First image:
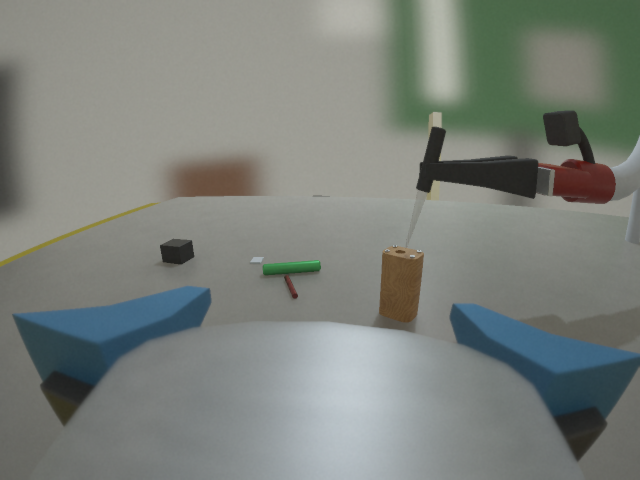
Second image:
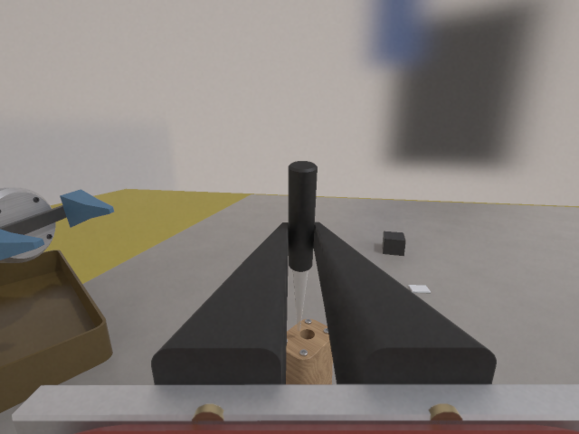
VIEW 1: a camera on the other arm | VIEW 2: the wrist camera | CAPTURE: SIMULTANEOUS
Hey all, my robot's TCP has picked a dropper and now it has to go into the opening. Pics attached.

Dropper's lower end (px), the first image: (405, 248)
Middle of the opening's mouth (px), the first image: (400, 251)
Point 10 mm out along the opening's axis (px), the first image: (401, 241)
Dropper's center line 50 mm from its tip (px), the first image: (421, 195)
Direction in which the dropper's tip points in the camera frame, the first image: [-0.23, 0.93, 0.29]
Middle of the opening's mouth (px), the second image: (307, 334)
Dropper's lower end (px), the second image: (298, 330)
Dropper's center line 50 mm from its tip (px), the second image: (300, 271)
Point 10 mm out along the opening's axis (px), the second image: (307, 321)
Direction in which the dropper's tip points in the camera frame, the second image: [0.00, 0.87, 0.50]
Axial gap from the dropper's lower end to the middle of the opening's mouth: 6 mm
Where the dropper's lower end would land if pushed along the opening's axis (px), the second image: (298, 337)
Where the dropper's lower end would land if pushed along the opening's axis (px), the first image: (405, 253)

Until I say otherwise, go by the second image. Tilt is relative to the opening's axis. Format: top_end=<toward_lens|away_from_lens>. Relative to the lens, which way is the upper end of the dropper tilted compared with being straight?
top_end=toward_lens

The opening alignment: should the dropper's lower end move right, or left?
Right

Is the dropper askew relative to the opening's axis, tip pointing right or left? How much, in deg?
Left, 1°

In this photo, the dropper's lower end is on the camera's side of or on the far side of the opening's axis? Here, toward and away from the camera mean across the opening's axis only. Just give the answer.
Camera's side
